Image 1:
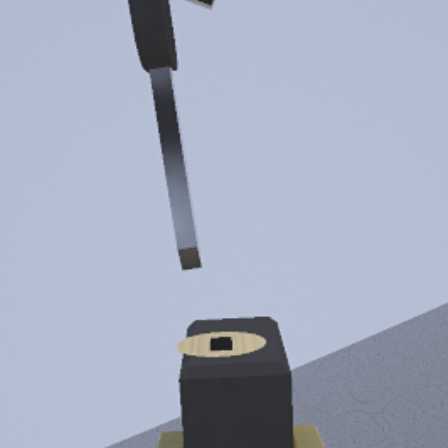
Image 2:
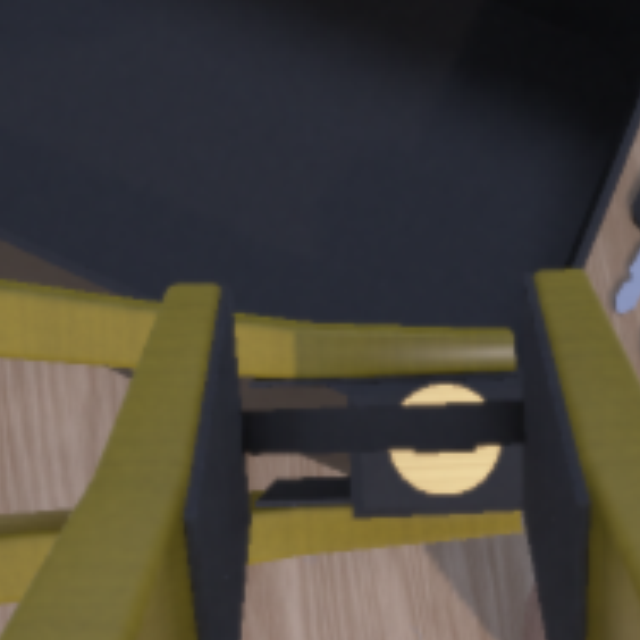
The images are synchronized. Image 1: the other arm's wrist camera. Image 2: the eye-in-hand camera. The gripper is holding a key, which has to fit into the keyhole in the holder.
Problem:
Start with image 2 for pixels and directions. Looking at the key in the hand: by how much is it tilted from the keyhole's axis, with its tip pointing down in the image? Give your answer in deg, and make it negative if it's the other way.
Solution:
+6
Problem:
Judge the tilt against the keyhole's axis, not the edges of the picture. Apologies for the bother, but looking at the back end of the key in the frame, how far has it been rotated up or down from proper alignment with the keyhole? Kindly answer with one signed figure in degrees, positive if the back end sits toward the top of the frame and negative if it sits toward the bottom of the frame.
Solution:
+6°
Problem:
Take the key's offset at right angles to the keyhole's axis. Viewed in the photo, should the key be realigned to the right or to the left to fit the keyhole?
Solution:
Right
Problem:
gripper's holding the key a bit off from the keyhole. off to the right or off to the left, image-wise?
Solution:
to the left
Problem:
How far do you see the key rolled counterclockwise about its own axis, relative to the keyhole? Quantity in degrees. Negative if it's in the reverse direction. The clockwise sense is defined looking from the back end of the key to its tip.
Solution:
0
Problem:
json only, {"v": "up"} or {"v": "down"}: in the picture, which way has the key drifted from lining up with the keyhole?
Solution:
{"v": "up"}
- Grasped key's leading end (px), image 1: x=192, y=267
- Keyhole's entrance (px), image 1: x=221, y=344
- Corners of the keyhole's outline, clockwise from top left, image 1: x=210, y=338, x=231, y=336, x=232, y=350, x=209, y=351
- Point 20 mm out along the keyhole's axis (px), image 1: x=212, y=196
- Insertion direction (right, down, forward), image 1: [0.05, 0.97, 0.25]
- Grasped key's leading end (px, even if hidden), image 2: x=383, y=426
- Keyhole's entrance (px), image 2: x=444, y=439
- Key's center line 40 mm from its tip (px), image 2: x=383, y=428
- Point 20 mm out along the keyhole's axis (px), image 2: x=453, y=461
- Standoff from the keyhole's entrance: 12 mm
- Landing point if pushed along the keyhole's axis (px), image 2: x=382, y=416
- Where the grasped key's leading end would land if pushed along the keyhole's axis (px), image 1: x=198, y=359
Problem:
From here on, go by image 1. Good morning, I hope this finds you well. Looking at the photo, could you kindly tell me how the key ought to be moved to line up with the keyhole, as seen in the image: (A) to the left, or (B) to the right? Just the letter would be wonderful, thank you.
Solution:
B
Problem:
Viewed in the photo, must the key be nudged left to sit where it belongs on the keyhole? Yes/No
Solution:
No
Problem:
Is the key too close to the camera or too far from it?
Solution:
Too close
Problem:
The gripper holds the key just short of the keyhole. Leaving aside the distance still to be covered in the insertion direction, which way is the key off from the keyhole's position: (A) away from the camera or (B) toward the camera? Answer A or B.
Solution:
B
